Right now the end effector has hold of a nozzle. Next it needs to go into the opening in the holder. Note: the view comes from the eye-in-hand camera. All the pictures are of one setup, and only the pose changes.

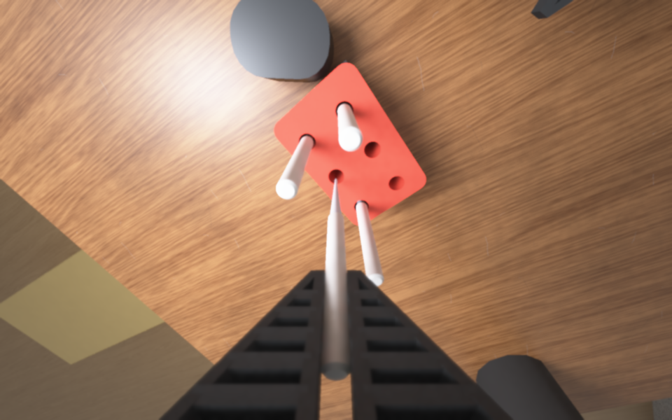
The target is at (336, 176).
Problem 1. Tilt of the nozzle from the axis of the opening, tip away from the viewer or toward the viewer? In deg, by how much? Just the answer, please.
Toward, 1°
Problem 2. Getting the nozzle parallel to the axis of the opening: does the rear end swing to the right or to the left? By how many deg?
0°

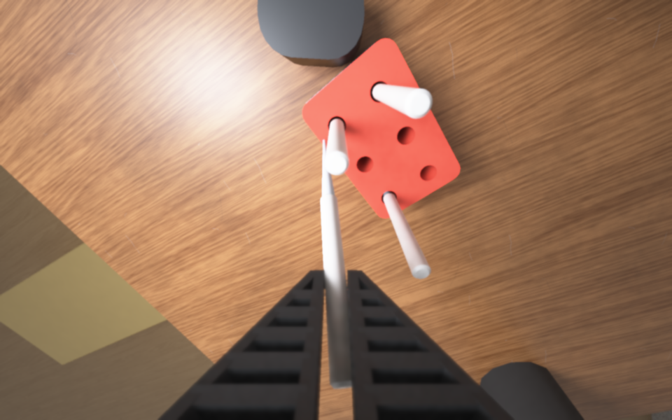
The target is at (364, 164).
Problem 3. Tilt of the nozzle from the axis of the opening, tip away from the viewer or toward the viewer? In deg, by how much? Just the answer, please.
Toward, 21°
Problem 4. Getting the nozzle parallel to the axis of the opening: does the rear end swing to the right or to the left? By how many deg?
Left, 2°

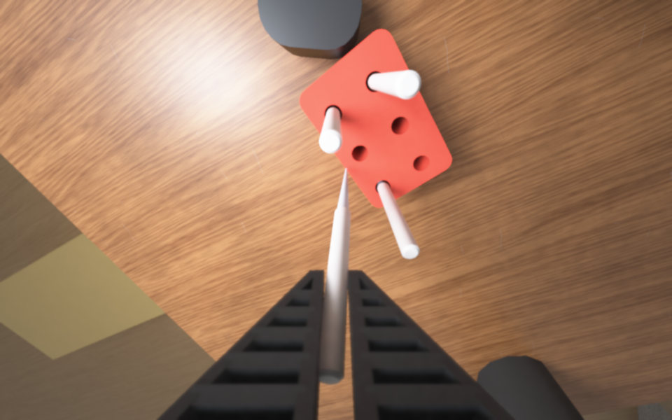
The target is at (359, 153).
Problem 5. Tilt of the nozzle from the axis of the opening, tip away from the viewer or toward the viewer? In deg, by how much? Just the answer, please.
Toward, 6°
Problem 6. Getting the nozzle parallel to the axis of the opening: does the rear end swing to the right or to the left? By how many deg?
Right, 6°

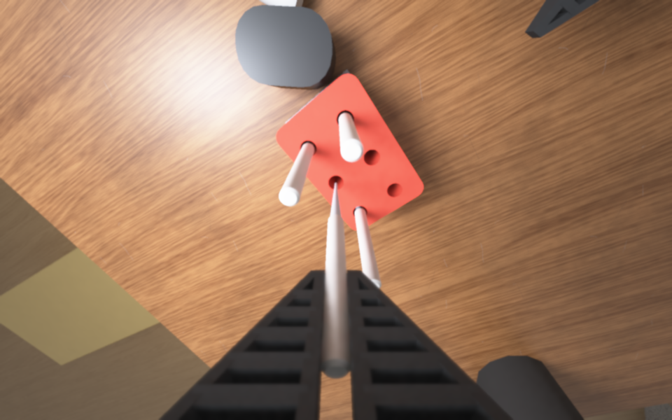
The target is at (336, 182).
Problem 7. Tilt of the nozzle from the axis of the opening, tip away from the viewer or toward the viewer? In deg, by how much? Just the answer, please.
0°
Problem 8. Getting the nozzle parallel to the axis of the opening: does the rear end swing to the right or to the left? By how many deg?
0°
